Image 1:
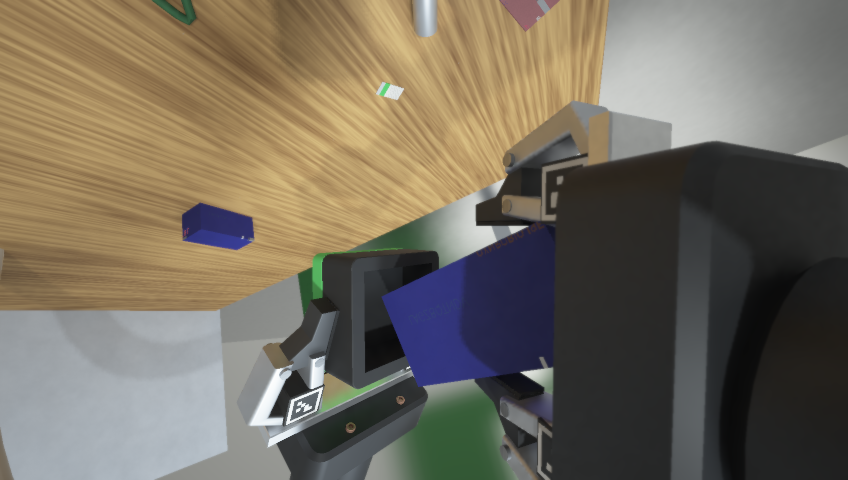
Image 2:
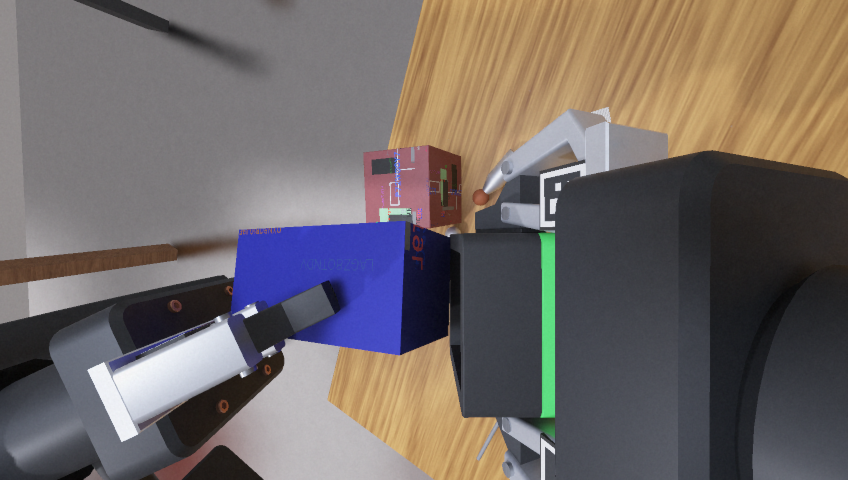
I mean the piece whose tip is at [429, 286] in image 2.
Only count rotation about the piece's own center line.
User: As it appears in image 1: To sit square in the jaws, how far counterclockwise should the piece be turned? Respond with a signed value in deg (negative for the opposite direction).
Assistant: -8
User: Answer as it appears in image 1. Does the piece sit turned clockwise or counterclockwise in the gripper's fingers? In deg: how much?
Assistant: counterclockwise, 8°
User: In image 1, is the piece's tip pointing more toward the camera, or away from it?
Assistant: away
